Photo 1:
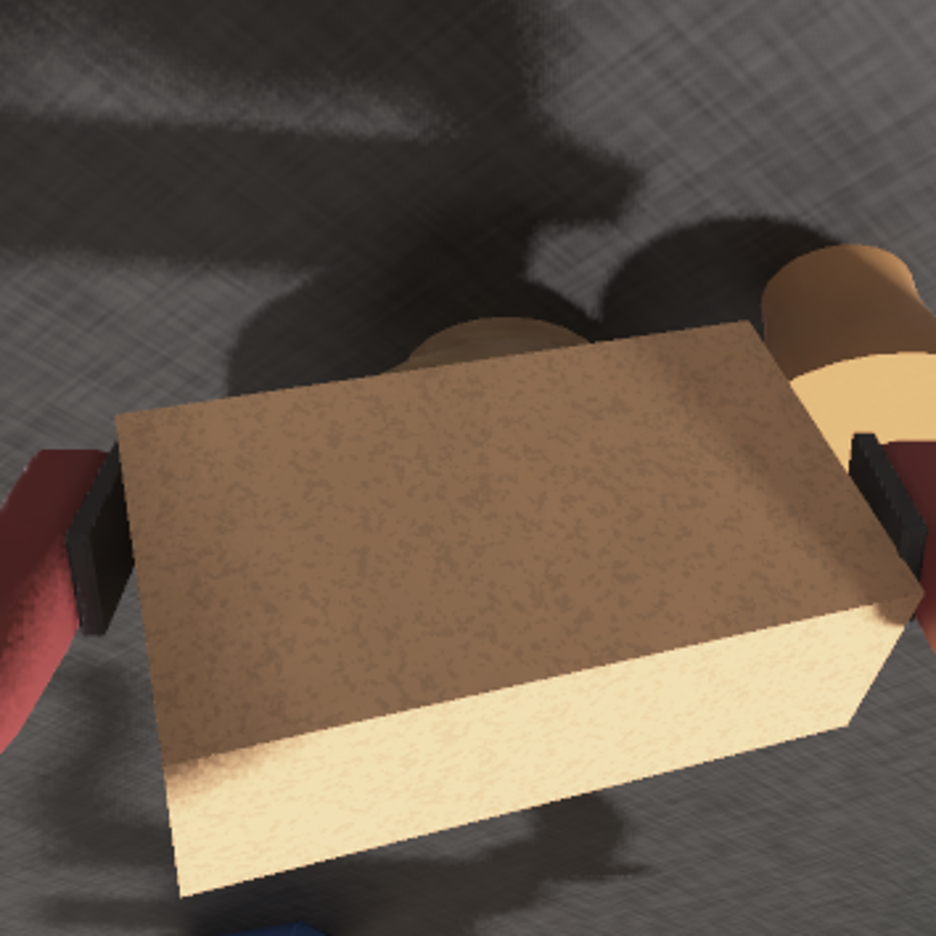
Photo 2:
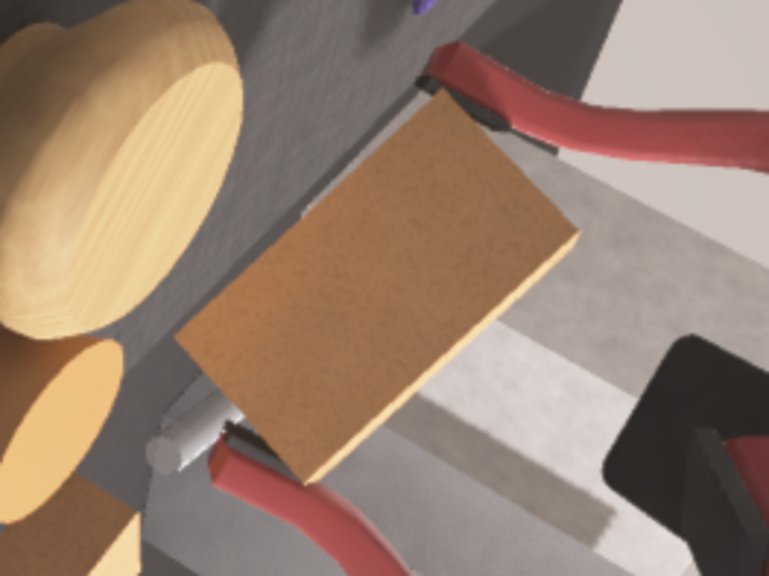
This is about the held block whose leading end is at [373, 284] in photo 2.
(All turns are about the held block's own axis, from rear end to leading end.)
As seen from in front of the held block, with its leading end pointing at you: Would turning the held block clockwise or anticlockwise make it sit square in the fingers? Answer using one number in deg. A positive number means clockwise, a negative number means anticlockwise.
-17
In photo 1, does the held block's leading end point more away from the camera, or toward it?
Away
